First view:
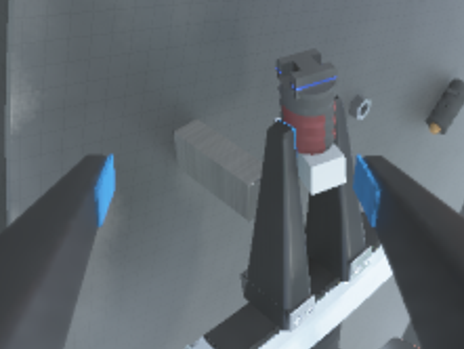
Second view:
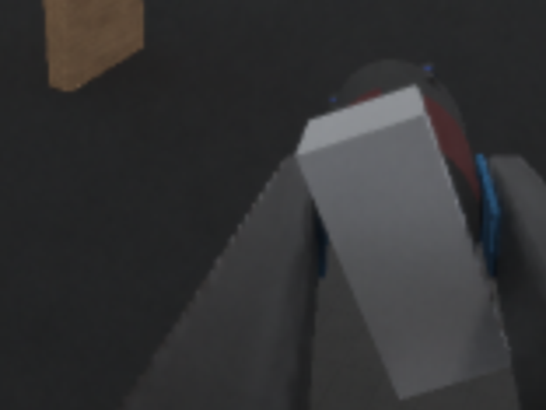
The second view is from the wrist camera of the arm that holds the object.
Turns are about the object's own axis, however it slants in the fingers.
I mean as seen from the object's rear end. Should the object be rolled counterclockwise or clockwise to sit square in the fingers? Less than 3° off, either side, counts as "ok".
Clockwise
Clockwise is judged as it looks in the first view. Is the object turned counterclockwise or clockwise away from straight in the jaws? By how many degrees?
20° clockwise
